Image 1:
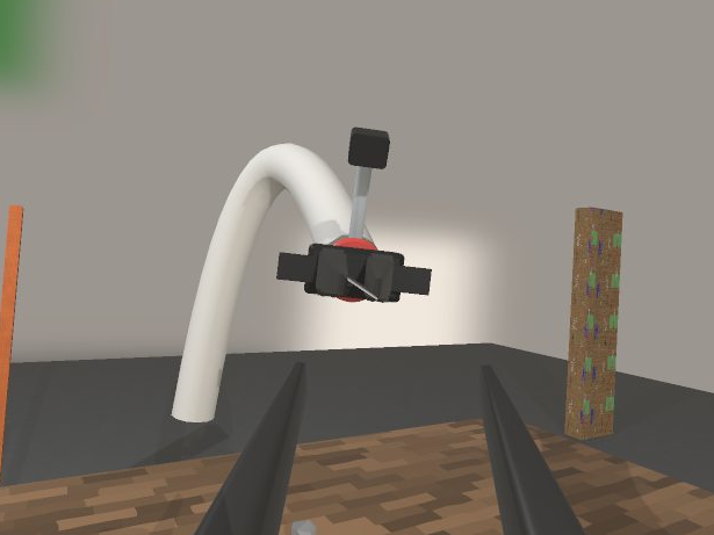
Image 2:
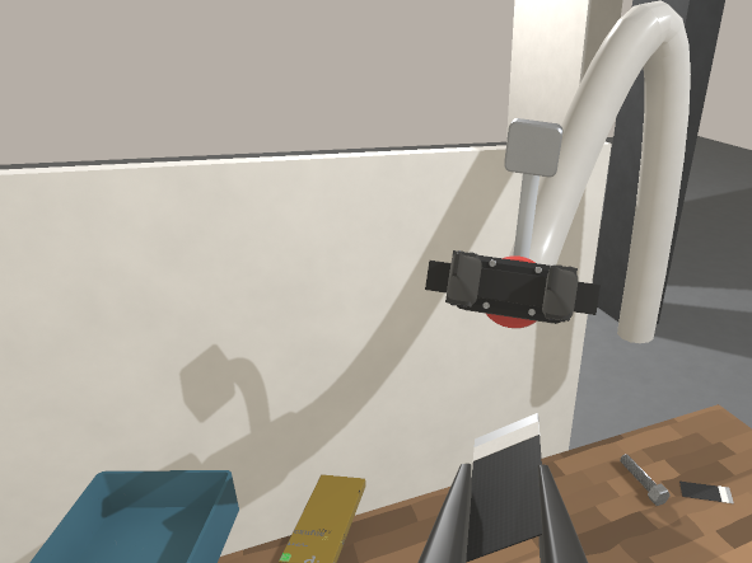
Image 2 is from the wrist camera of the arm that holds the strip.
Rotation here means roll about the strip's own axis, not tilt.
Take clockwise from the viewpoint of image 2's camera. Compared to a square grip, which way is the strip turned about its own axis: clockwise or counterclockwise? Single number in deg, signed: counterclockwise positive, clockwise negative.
+28

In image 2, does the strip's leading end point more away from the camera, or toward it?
Away
